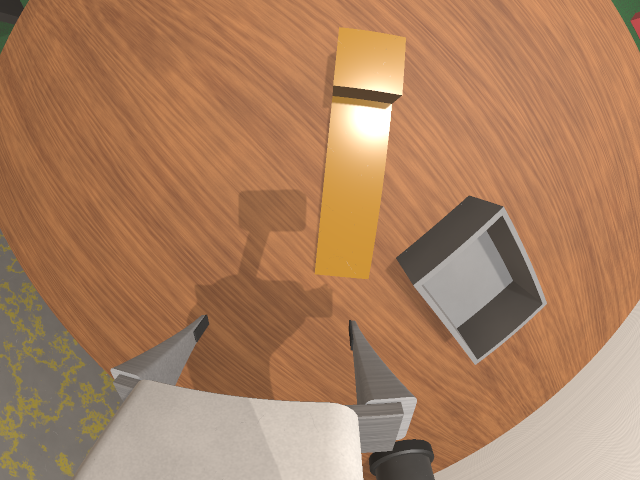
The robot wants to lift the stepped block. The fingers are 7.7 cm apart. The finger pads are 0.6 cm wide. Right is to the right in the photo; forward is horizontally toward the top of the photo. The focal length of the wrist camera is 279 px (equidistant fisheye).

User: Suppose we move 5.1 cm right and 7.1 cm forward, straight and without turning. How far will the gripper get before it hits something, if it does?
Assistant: All the way

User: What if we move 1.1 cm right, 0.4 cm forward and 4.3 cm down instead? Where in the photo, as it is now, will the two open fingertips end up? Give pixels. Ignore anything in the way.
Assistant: (245, 282) and (361, 283)

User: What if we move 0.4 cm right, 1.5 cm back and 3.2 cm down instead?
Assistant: (234, 313) and (350, 316)

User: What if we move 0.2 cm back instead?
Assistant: (208, 322) and (348, 328)

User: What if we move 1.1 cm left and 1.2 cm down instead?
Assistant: (199, 307) and (327, 312)
